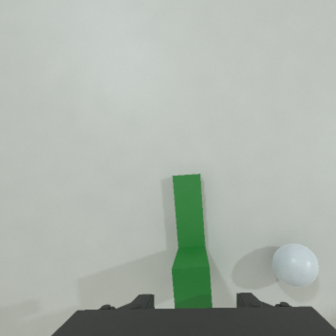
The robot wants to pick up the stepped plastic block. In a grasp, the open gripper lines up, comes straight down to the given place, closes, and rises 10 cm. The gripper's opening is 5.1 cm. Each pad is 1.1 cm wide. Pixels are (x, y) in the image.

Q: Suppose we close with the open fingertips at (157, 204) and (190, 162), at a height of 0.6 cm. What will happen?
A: A finger catches its edge, and pushes it aside.
